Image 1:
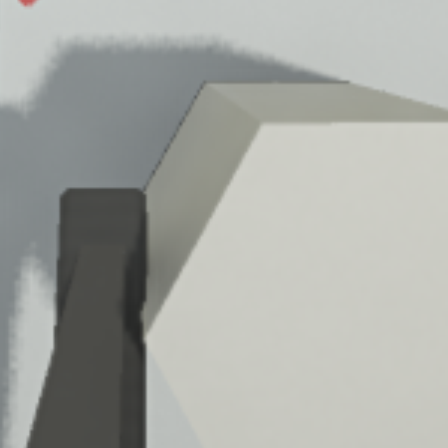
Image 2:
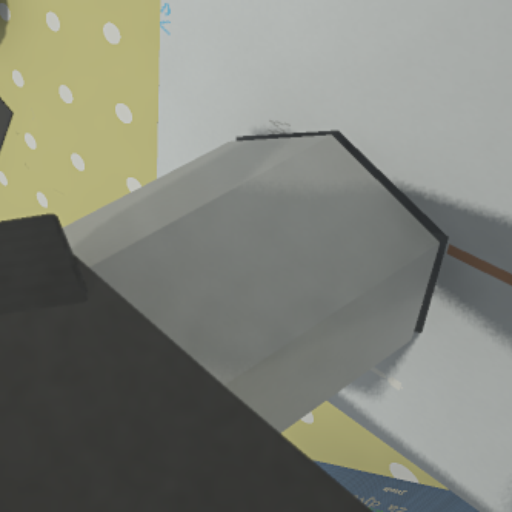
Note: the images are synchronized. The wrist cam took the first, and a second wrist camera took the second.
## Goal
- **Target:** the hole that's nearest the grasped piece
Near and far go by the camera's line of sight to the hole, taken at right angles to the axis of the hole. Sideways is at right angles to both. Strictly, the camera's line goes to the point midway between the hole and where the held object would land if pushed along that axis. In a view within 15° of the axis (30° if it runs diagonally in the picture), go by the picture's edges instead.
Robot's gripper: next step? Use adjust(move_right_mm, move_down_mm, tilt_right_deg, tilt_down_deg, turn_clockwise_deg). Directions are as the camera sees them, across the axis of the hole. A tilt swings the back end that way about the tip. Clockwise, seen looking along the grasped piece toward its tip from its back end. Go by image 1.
adjust(0.0, 0.0, -2, 0, 0)
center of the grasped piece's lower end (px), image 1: (279, 212)
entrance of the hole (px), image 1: (278, 210)
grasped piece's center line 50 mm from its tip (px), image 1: (353, 300)
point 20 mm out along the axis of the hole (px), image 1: (294, 235)
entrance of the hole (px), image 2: (322, 227)
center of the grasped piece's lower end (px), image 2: (313, 233)
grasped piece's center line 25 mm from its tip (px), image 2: (181, 312)
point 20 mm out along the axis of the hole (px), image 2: (217, 292)
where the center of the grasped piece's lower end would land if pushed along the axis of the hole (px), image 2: (322, 227)
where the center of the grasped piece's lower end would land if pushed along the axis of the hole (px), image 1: (277, 210)
